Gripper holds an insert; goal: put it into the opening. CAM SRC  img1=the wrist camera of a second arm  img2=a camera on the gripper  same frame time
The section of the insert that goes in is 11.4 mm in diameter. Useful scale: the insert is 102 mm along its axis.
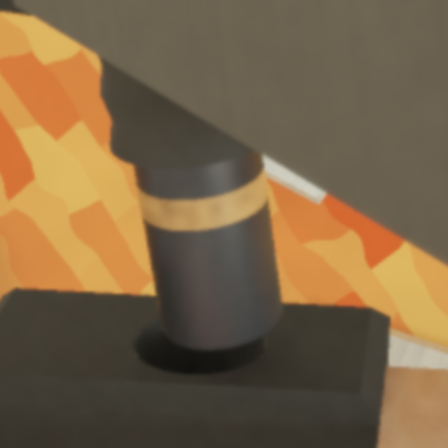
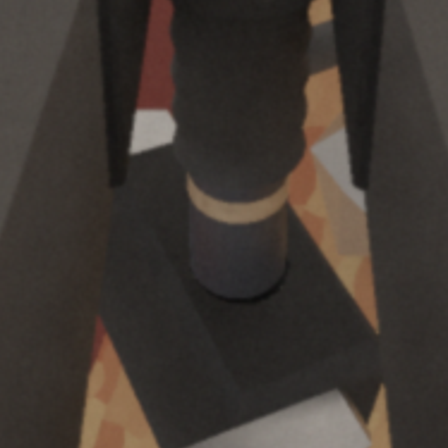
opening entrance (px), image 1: [200, 341]
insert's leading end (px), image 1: [222, 319]
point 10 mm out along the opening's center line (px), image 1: [200, 246]
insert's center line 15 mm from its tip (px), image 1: [200, 174]
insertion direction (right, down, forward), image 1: [-0.06, 0.93, 0.36]
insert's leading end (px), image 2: [237, 261]
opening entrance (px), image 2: [239, 258]
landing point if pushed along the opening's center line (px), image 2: [234, 280]
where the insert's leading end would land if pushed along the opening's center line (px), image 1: [222, 353]

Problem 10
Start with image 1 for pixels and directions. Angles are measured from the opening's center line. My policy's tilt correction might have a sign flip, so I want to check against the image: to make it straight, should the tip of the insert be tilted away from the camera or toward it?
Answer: The tip should be tilted toward the camera.

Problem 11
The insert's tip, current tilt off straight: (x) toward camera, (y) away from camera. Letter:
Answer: y

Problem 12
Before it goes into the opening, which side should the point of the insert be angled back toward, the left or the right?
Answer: It should be angled back toward the left.

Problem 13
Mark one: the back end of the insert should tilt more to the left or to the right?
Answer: right

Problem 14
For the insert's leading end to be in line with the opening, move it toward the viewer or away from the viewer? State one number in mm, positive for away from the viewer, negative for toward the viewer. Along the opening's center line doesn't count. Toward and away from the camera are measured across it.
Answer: 2
